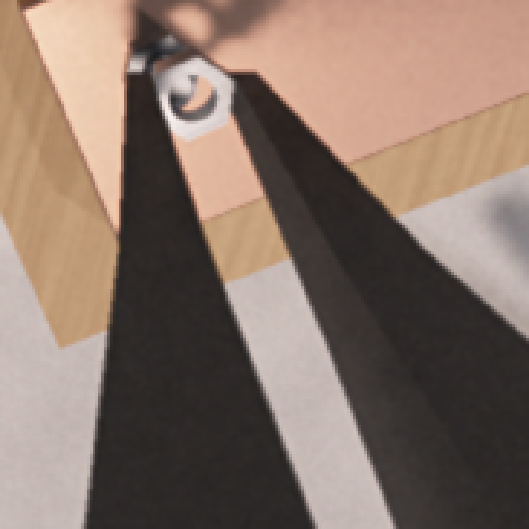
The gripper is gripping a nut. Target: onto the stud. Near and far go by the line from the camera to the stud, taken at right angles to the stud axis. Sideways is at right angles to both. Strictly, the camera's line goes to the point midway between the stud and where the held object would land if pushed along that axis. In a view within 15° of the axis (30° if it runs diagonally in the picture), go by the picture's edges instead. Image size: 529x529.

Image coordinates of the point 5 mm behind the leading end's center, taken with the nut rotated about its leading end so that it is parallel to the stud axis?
[194, 97]
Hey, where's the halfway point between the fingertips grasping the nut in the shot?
[189, 86]
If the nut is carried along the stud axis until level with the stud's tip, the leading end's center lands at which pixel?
[185, 81]
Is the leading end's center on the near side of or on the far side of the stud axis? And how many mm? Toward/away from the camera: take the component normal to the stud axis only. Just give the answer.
0.3 mm to the near side
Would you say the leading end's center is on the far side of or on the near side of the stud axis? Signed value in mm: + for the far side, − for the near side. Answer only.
-0.3
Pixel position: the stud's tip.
[172, 91]
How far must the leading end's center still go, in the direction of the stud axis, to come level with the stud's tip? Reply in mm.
2.2 mm
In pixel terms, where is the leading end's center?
[187, 86]
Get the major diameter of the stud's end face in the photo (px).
44
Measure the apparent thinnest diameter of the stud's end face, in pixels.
42
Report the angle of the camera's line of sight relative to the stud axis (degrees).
19
